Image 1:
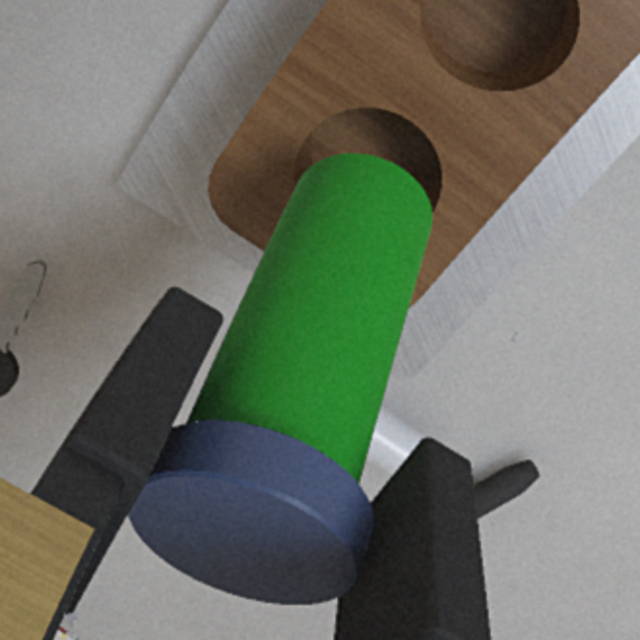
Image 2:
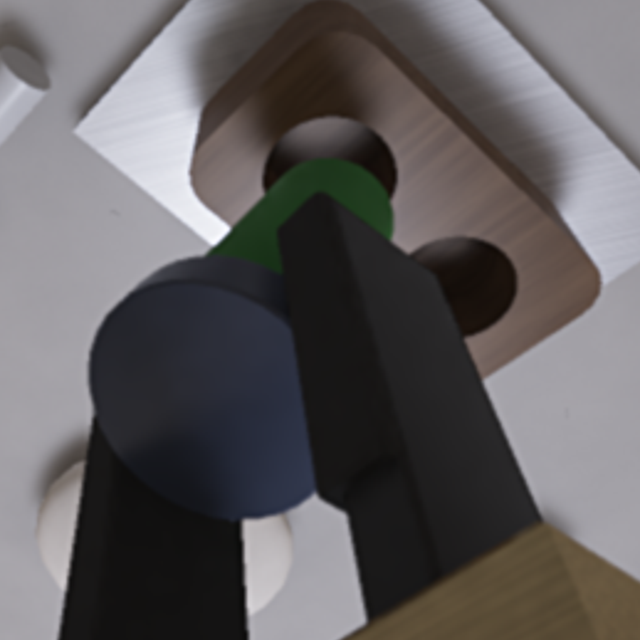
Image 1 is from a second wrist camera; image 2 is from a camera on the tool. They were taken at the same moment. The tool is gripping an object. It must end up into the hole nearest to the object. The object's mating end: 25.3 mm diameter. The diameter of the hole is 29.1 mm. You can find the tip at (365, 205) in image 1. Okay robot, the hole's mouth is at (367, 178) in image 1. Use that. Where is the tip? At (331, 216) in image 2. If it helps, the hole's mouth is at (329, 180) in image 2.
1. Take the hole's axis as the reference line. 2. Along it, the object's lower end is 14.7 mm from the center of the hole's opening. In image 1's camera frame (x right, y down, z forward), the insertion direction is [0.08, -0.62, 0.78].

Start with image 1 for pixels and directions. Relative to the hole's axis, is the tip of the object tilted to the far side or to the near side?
near side
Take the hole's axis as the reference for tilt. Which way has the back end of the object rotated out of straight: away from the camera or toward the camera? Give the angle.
Away from the camera, 19°
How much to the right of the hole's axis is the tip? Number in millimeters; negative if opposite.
+1.0
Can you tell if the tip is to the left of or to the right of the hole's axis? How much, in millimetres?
1.0 mm right
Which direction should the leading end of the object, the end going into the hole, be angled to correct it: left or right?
left
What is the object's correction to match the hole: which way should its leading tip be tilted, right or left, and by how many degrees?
Left, 3 degrees
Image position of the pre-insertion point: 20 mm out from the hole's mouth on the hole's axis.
(356, 212)
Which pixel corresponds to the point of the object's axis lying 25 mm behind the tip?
(329, 297)
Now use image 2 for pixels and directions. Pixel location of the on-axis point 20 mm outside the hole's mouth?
(336, 226)
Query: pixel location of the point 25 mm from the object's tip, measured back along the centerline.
(301, 261)
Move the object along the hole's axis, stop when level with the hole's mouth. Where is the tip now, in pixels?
(326, 183)
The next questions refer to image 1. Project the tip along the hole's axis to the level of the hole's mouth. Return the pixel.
(372, 181)
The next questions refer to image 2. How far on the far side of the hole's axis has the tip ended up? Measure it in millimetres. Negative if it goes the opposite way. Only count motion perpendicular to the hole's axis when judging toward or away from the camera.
+0.7
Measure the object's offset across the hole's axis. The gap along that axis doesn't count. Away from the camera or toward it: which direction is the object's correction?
Toward the camera.
